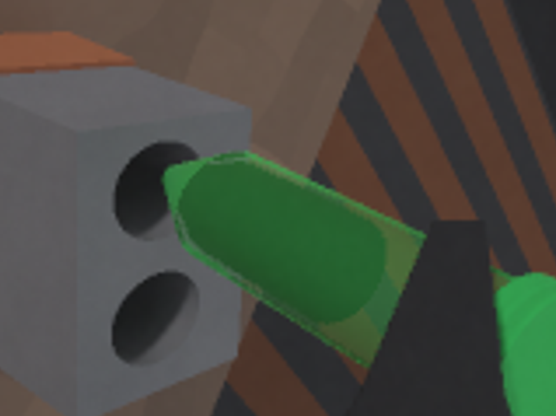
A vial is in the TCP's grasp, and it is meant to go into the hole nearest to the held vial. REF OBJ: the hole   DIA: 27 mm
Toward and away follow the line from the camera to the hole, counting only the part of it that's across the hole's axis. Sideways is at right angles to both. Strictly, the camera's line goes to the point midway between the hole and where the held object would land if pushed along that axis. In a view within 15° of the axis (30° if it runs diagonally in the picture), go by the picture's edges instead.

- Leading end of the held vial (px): (175, 177)
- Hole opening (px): (161, 191)
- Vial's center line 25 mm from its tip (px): (233, 209)
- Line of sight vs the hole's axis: 40 degrees
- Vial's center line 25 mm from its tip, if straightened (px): (245, 208)
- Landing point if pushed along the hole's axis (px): (137, 160)
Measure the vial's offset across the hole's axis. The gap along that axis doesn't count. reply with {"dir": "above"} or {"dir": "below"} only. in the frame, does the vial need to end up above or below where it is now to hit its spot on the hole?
{"dir": "below"}
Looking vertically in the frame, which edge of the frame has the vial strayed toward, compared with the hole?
The top edge
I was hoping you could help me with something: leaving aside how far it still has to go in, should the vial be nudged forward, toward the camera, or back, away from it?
back
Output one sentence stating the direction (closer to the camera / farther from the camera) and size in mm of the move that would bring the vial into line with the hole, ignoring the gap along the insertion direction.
Move it 11.0 mm farther from the camera.
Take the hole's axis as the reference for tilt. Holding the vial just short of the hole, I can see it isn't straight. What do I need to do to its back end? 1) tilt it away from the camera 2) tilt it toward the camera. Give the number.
1
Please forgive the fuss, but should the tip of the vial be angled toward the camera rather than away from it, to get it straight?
Yes
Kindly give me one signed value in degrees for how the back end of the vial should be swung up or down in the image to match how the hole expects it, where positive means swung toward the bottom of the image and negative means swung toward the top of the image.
-3°
